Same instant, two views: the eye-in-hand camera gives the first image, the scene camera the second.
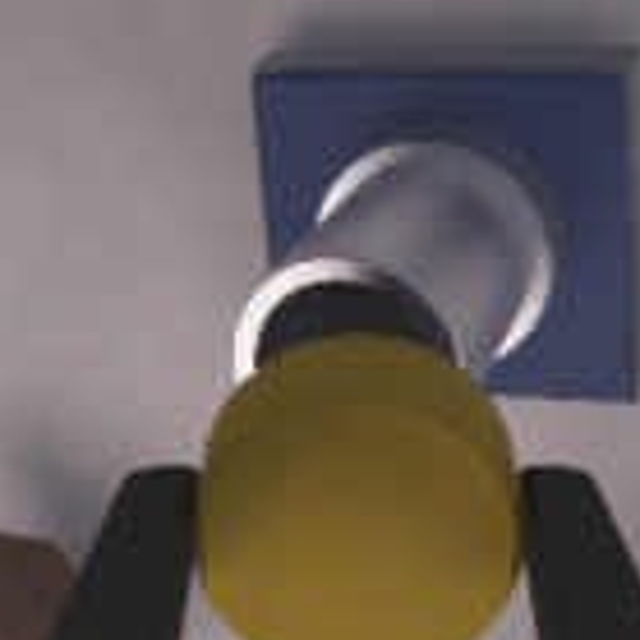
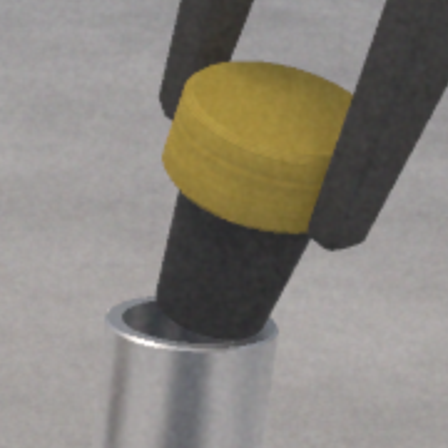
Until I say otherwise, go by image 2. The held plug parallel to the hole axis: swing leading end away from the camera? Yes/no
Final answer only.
no

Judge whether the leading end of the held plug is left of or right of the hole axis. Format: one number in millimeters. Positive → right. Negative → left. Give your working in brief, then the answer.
Leading end at (210, 307), hole at (191, 321)
Gap along the axis ≈ 2.6 mm
Pushed straight in, it lands at (208, 324)
Its miss has a component of 17.6 px right
Scale that way ≈ 7.0 px/mm
Offset = 17.6 / 7.0 = 2.5 mm
Final answer: 2.5

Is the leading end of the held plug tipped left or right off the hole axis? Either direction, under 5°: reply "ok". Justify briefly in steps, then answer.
Leading end at (210, 307)
30 mm back along its center line: (276, 129)
If it were straight, that would be at (233, 106)
The difference has a component of 44.6 px right
At about 7.39 px/mm, that's 44.6 / 7.39 = 6.0 mm
Its rear end leans asin(6.0 / 30) = 12° that way, so its leading end points left
Final answer: left

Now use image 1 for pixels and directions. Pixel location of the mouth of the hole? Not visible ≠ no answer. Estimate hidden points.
(345, 371)

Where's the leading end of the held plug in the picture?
(359, 372)

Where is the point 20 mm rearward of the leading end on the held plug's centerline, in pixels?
(359, 466)

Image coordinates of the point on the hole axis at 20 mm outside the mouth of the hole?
(279, 458)

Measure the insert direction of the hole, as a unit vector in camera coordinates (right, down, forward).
[0.30, -0.29, 0.91]

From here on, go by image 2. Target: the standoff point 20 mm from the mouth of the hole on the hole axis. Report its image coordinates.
(205, 189)

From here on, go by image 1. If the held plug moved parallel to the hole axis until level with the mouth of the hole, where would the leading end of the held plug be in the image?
(366, 361)
